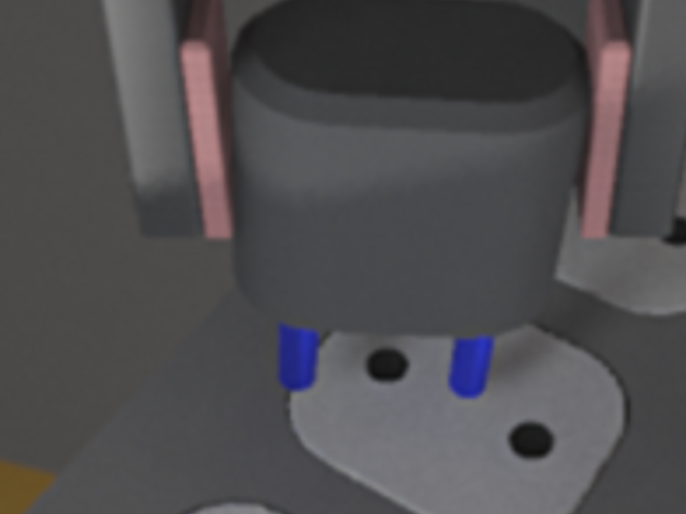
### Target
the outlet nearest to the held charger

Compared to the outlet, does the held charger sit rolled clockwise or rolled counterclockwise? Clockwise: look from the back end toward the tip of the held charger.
counterclockwise

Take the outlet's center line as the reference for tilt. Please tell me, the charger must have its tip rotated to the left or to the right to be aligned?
To the right.

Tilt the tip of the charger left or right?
Right

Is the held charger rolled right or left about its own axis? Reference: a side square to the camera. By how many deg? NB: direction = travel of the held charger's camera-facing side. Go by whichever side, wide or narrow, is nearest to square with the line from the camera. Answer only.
3.9° right

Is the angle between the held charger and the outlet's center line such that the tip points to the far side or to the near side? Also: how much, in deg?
3.1° to the near side

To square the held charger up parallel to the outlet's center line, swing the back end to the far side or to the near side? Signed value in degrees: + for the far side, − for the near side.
-3.1

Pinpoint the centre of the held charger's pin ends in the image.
(382, 382)

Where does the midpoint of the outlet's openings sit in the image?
(457, 402)

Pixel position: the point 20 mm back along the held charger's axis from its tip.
(394, 259)

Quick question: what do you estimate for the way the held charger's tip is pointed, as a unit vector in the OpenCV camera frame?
[-0.07, 0.74, 0.67]

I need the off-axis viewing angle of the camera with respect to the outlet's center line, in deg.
34.8

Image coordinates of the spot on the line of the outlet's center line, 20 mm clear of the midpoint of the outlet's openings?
(458, 289)

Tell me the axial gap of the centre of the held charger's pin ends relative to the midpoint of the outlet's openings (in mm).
2.5

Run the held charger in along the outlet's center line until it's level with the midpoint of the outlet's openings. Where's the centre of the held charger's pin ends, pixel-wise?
(382, 395)

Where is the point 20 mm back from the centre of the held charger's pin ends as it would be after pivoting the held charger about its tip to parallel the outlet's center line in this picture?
(376, 267)
